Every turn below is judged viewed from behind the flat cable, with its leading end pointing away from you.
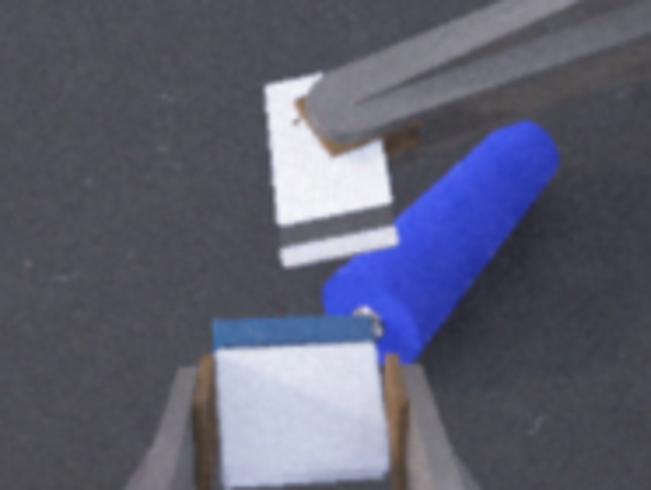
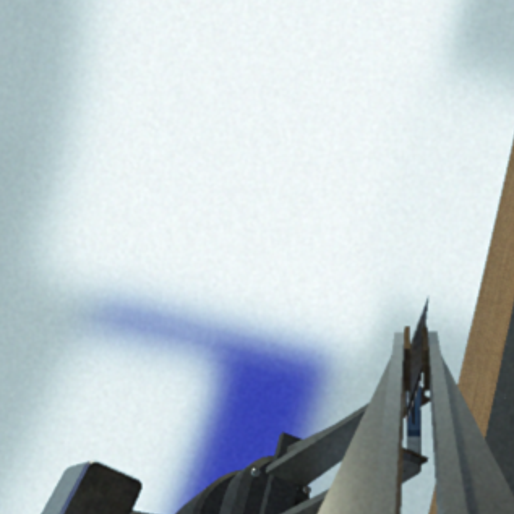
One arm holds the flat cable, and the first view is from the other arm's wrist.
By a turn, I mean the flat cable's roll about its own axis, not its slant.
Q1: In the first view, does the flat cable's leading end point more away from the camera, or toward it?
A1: toward
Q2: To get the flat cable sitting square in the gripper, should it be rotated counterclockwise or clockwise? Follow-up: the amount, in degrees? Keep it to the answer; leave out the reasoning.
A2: 16° counterclockwise
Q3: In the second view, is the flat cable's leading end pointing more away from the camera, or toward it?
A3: away
